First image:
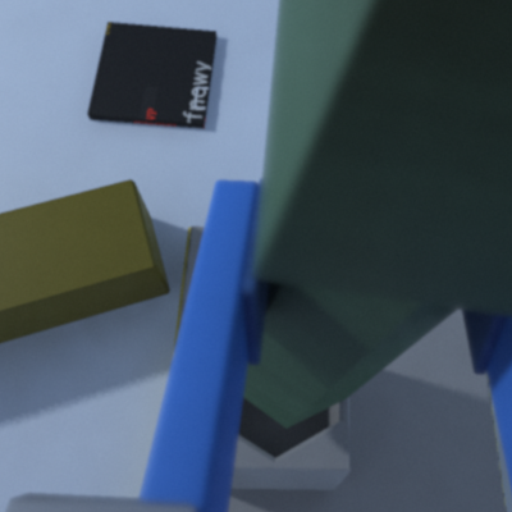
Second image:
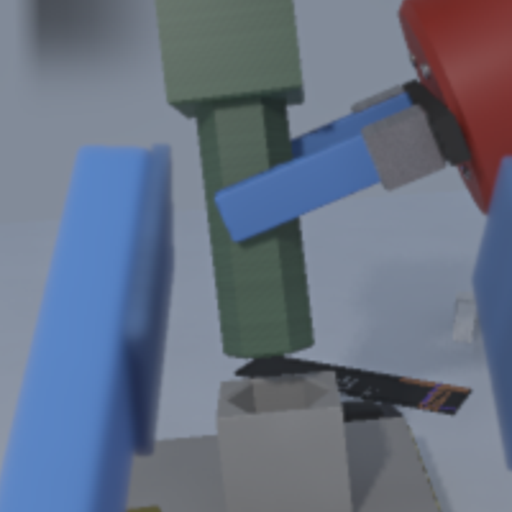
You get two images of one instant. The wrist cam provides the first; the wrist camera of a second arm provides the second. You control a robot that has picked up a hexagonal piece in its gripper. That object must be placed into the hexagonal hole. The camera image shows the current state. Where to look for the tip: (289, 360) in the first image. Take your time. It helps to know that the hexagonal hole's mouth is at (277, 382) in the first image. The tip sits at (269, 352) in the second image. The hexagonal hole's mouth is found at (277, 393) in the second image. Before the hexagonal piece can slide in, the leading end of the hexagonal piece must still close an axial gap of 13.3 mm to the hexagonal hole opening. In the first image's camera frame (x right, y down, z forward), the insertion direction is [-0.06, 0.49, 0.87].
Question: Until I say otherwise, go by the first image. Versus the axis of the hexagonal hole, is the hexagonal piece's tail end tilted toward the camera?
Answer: No

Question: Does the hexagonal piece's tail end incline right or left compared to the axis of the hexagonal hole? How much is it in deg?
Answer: 11 deg right

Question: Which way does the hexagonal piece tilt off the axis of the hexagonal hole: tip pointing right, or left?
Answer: Left

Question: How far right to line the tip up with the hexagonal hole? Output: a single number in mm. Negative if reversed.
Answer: -2

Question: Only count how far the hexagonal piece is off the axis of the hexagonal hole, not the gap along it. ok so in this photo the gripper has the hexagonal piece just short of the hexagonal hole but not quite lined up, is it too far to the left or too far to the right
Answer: too far to the right

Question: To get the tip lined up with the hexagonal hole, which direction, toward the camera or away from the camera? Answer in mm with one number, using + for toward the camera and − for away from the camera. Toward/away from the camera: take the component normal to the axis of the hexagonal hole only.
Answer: +1

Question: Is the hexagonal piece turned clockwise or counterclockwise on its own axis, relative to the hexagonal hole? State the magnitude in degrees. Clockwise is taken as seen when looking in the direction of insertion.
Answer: 2 deg clockwise
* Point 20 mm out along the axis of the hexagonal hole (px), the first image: (280, 356)
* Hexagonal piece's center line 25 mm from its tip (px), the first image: (319, 319)
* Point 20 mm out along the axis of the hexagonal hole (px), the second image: (271, 333)
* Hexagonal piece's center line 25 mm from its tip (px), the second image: (260, 274)
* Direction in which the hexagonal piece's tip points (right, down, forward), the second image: [0.12, 0.99, 0.00]
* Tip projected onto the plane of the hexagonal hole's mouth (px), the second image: (273, 391)
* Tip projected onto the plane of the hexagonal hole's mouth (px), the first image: (286, 377)

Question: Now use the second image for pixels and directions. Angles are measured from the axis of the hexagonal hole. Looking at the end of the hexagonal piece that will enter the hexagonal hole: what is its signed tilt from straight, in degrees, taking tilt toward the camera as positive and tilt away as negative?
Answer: 11°

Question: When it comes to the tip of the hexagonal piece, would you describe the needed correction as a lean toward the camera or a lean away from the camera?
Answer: Away
